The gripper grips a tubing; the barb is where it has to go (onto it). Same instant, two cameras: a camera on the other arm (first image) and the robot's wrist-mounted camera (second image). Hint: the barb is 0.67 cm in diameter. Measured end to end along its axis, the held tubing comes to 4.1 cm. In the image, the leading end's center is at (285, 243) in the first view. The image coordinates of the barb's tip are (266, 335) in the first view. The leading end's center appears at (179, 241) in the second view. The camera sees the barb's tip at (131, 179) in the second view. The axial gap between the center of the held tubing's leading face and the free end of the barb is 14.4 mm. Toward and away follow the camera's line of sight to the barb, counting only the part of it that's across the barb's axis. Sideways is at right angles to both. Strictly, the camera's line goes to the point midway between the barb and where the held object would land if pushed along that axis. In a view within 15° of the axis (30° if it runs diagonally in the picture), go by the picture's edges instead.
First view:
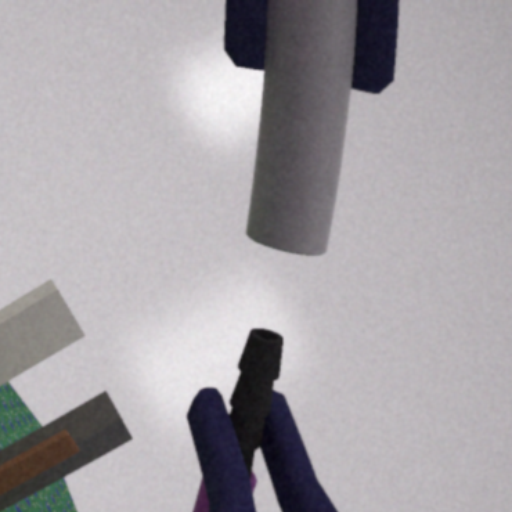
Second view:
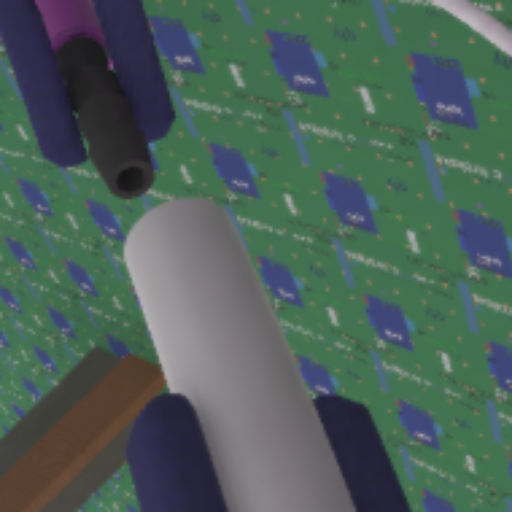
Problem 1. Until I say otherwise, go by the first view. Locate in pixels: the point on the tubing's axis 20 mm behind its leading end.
(306, 90)

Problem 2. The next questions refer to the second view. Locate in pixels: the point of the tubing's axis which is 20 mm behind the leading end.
(240, 397)

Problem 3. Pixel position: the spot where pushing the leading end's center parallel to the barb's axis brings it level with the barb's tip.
(140, 152)

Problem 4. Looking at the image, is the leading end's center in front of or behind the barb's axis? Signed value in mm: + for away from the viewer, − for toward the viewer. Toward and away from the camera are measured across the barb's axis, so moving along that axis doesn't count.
-3.0

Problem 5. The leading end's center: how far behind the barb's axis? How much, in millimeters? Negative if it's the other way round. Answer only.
-3.0

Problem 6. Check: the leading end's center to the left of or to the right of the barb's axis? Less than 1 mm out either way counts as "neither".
right

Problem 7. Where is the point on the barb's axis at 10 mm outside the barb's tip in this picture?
(156, 240)

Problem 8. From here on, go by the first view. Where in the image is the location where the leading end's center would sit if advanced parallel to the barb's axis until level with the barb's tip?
(265, 344)

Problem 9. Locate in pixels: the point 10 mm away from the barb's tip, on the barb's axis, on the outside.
(280, 268)

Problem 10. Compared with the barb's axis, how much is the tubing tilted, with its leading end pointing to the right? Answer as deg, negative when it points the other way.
0
